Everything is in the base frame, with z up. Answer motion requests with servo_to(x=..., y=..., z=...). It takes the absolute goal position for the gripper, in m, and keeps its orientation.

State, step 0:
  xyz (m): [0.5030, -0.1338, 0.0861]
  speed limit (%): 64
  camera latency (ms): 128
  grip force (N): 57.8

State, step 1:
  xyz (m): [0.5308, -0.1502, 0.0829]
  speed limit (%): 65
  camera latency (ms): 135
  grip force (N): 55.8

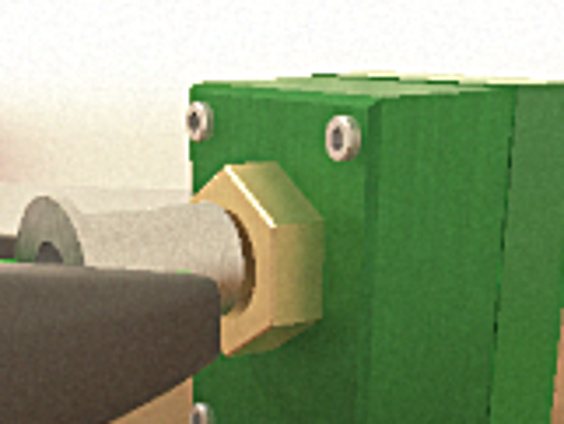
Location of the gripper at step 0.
[0.5030, -0.1338, 0.0861]
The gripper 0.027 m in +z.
servo_to(x=0.5308, y=-0.1502, z=0.1099)
